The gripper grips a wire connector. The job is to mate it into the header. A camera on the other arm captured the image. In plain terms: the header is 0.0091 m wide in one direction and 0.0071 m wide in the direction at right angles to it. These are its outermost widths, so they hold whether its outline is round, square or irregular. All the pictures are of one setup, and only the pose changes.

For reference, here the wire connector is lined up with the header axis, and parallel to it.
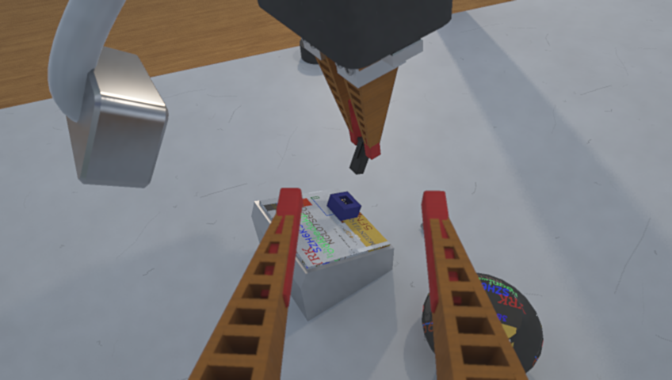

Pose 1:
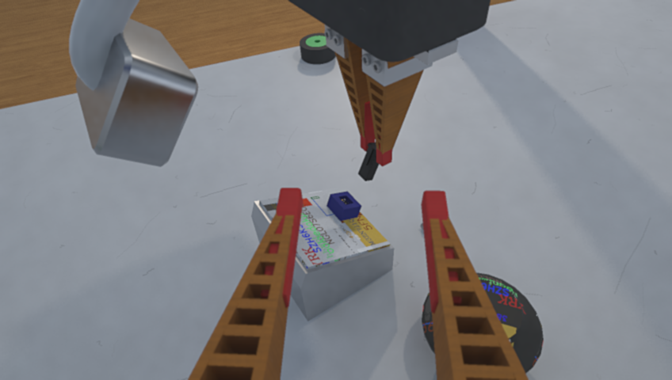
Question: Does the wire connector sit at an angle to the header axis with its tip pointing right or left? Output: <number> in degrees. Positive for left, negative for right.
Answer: 1.9
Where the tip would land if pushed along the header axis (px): (353, 207)

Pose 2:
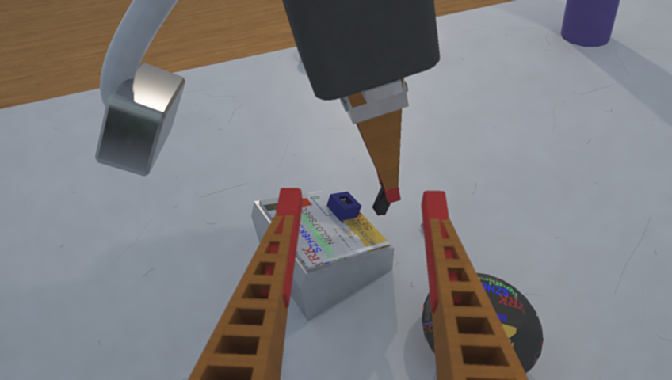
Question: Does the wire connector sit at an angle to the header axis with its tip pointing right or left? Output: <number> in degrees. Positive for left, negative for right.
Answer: 2.1
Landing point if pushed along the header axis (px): (375, 218)

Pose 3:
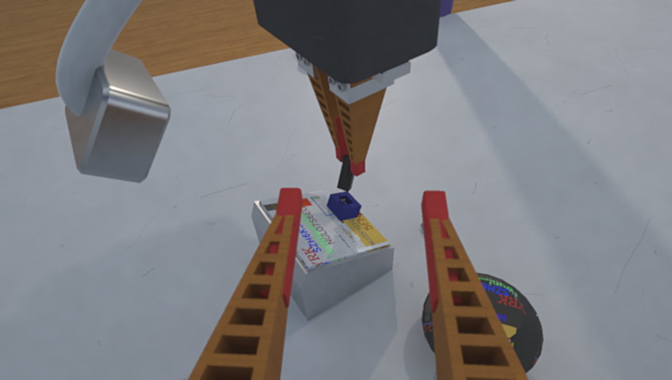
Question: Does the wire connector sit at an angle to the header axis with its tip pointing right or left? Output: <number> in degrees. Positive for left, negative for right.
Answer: -5.1
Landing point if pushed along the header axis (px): (341, 197)

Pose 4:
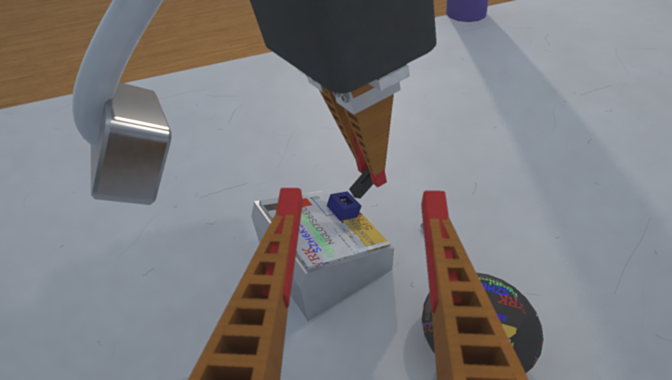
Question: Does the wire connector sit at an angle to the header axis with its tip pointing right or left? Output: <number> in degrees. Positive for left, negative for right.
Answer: 19.4
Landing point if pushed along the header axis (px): (351, 203)
